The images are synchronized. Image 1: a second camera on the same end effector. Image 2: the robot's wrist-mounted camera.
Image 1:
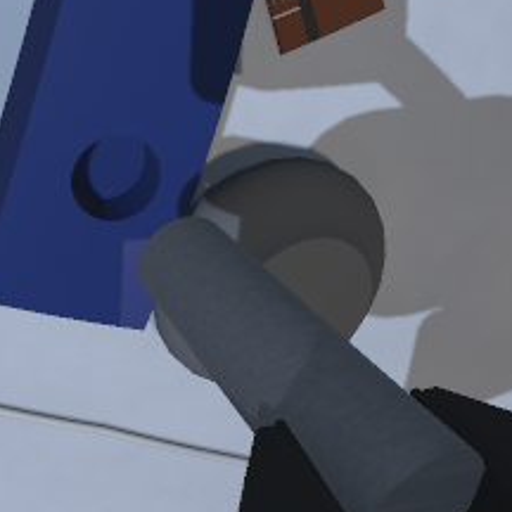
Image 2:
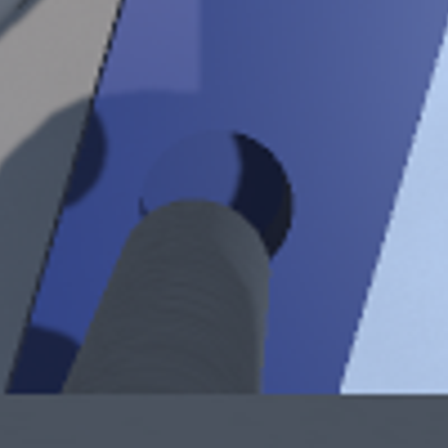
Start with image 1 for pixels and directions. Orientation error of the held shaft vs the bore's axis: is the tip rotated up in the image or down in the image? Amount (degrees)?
Up, 0.9 degrees
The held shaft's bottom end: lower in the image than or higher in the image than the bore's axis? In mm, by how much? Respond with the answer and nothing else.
Lower, 2.1 mm
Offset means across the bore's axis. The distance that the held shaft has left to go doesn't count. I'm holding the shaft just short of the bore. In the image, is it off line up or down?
down
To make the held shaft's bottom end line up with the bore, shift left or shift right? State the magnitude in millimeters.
Left, 3.6 mm
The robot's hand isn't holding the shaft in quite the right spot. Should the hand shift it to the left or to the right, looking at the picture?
It should shift it to the left.
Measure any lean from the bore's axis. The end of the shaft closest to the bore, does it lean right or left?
It leans left.
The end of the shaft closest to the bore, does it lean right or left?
It leans left.
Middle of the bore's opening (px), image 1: (116, 178)
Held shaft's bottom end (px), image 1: (184, 259)
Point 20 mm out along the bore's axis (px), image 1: (139, 214)
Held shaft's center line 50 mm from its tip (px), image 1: (349, 438)
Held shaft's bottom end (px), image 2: (193, 274)
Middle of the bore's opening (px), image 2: (216, 206)
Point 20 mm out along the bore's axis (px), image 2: (223, 252)
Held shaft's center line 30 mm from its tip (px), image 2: (169, 374)
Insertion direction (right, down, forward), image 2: [-0.07, -0.02, 1.00]
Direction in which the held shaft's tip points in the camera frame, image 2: [0.02, 0.00, 1.00]
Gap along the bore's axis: 35.9 mm
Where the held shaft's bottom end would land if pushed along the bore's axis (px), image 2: (187, 189)
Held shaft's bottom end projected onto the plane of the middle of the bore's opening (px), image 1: (133, 187)
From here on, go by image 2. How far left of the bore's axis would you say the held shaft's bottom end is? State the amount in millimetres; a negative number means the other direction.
3.6
